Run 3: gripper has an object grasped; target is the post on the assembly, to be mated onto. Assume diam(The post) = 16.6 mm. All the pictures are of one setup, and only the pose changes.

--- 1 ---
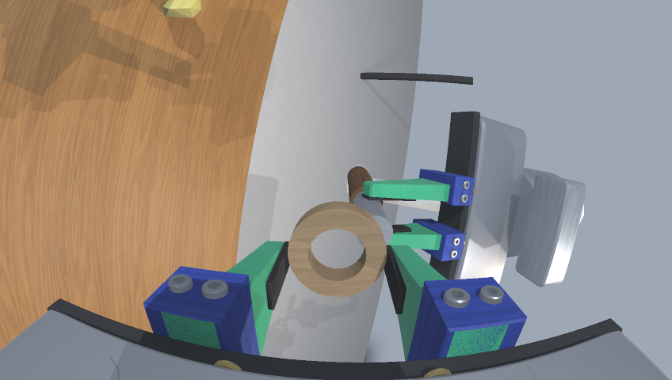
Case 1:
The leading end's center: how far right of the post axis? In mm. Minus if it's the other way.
-16.3

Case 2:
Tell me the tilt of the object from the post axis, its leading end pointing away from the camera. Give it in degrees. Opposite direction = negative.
-1

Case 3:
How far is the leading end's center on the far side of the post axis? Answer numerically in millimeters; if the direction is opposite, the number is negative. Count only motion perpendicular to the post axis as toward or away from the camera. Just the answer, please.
-2.7
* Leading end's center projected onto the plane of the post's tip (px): [338, 231]

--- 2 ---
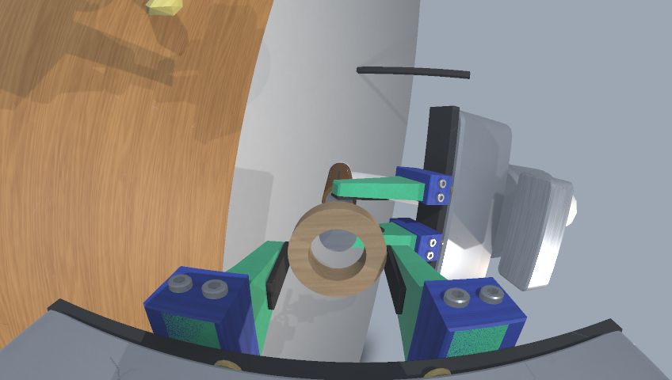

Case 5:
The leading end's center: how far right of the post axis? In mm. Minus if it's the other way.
0.0

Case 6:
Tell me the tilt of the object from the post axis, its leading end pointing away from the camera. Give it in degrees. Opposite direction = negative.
0

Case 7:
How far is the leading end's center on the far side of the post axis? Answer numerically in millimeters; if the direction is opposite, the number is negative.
0.0
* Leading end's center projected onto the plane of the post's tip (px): [337, 234]

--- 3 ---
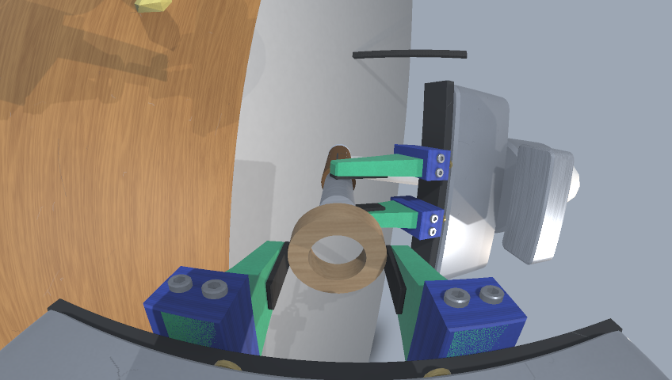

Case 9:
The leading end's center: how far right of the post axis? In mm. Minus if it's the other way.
0.5

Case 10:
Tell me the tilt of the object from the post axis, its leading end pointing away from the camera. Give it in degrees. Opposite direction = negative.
-9

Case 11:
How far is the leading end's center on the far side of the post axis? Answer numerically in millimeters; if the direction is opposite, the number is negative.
7.3
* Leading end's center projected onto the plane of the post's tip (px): [337, 229]

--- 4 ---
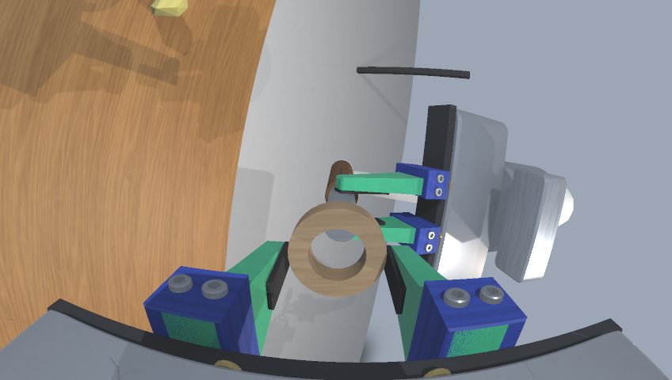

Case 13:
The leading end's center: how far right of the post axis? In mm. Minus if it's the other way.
-1.4

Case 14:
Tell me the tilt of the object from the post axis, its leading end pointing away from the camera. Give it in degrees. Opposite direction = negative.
0

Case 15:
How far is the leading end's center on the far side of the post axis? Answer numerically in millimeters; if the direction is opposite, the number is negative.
1.3
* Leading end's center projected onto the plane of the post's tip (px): [338, 228]

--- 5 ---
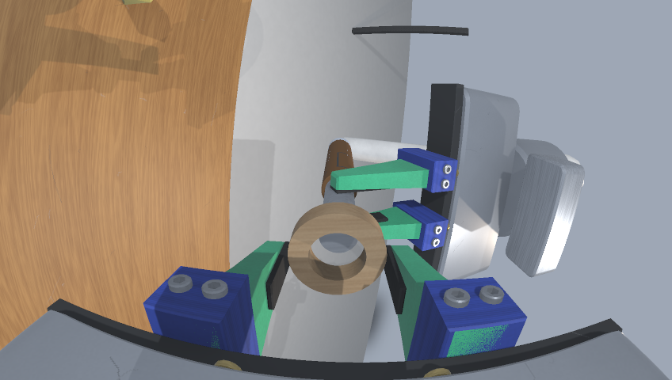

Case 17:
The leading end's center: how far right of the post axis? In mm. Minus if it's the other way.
-0.4

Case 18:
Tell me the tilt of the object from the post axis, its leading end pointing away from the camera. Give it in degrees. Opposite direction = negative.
0

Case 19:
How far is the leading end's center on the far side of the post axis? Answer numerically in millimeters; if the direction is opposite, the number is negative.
0.0
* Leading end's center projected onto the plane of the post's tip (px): [337, 236]

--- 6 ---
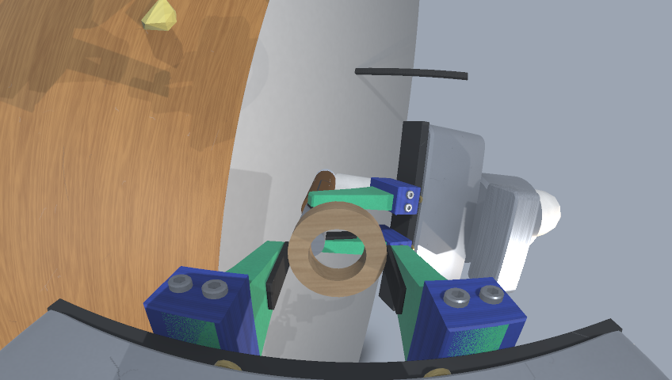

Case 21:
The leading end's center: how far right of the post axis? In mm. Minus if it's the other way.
13.1

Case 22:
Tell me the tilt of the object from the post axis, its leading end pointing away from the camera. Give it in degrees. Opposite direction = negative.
0

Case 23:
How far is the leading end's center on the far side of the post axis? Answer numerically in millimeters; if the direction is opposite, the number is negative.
-12.3
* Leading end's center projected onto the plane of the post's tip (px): [338, 223]

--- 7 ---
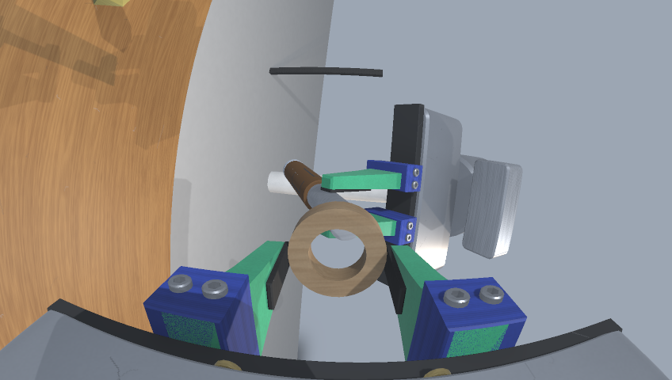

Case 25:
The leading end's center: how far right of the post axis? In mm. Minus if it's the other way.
-9.9

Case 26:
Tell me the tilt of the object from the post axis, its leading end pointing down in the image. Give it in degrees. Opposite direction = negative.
0

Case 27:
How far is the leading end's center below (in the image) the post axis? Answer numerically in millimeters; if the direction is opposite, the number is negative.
2.1
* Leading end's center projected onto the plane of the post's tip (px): [326, 230]
